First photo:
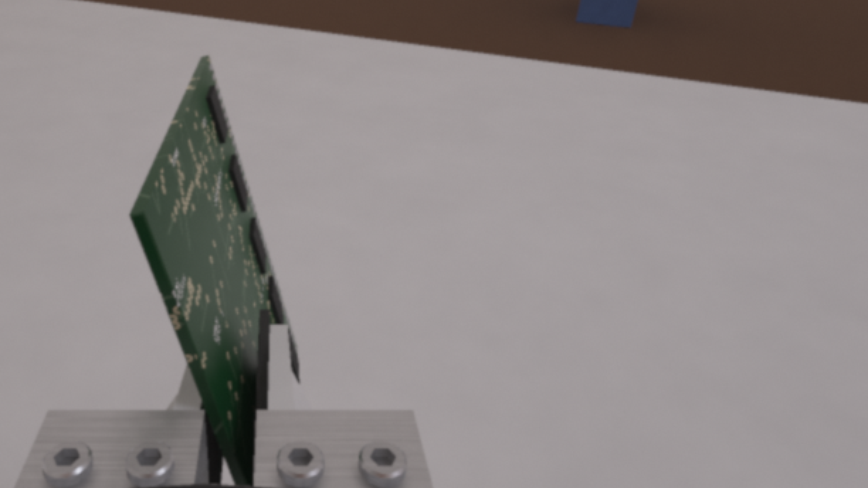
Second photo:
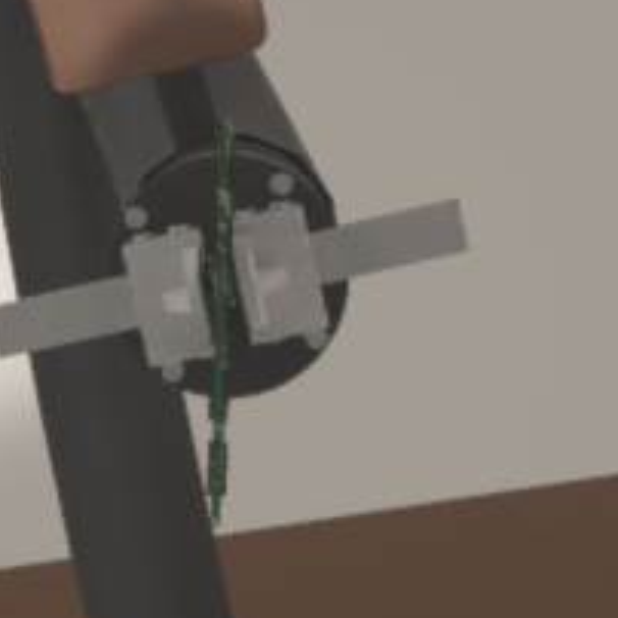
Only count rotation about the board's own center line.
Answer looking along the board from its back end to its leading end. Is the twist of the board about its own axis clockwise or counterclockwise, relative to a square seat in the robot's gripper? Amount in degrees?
15° counterclockwise
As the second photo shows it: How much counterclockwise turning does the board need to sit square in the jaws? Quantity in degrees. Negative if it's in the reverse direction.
15
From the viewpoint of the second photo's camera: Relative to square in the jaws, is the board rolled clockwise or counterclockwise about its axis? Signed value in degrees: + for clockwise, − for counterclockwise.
15
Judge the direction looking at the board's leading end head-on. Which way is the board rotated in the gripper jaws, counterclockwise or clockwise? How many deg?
15° clockwise
